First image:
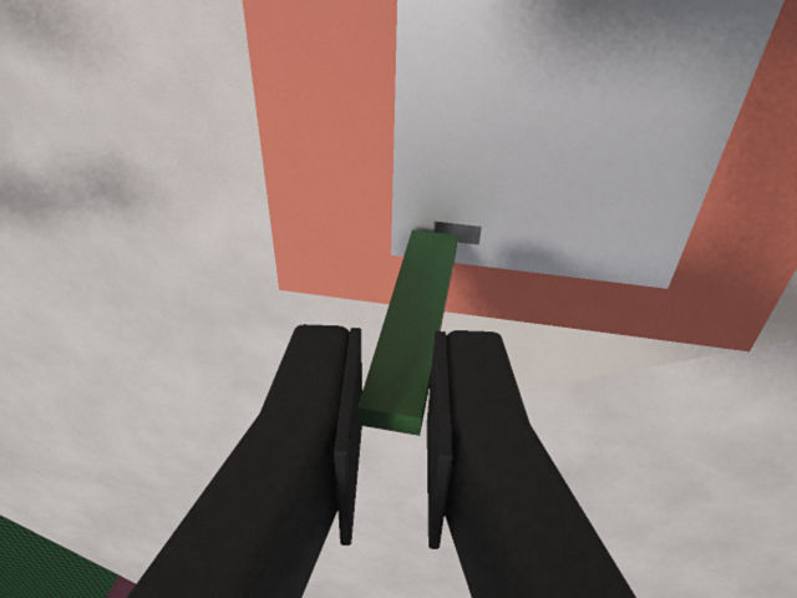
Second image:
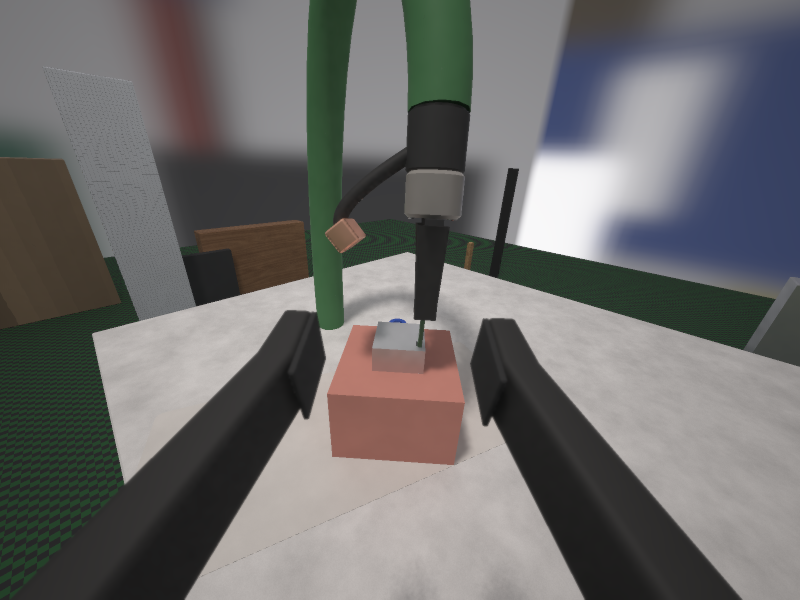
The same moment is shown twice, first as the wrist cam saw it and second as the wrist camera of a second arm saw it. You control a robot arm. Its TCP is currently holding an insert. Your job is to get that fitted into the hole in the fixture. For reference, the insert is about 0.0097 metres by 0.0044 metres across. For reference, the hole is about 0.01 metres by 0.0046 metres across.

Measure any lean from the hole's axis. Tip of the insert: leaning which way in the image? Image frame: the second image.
Left

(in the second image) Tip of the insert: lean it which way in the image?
Right

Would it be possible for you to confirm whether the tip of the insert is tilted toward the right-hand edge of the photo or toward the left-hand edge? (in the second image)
It is tilted toward the left-hand edge.

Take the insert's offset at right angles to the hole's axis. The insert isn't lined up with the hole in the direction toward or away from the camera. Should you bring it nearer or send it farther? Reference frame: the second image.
Farther

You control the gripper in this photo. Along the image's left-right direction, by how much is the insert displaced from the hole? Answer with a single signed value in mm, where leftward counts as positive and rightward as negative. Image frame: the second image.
-2 mm

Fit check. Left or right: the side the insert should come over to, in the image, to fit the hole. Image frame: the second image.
Left

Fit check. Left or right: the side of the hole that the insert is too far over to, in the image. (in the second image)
Right
